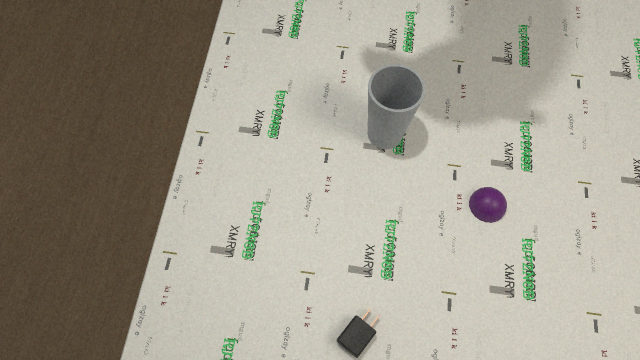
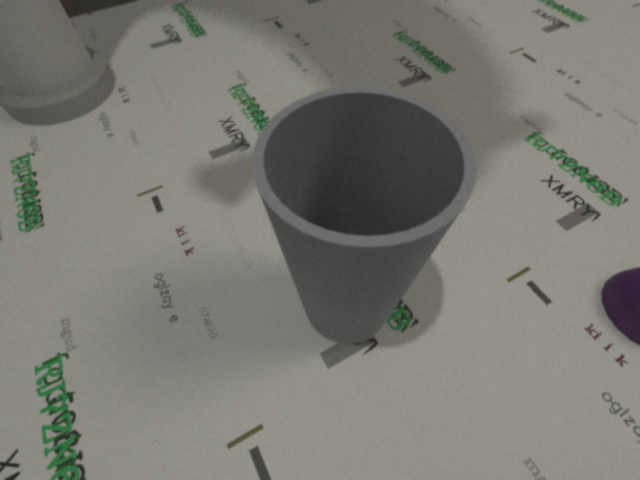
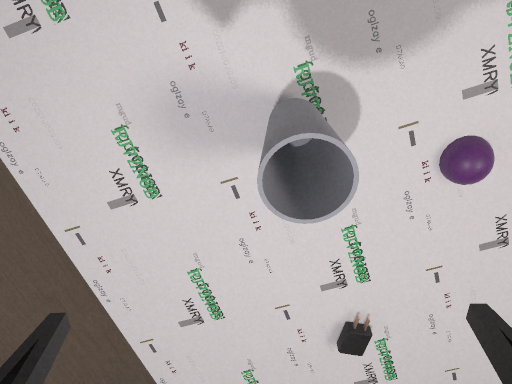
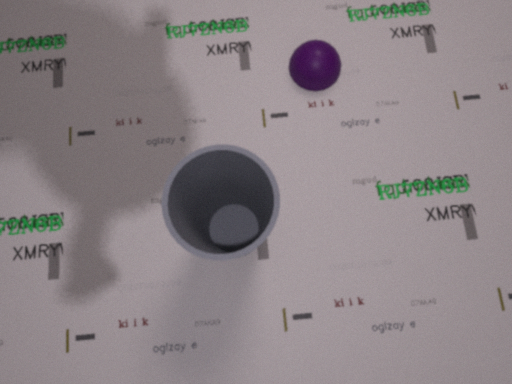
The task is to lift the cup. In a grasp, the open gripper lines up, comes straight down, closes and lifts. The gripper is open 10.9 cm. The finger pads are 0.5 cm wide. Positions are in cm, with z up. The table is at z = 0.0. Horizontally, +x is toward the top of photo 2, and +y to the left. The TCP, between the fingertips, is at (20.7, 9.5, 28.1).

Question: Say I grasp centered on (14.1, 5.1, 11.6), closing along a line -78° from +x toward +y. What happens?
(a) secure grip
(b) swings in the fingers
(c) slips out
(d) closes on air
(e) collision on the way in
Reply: d
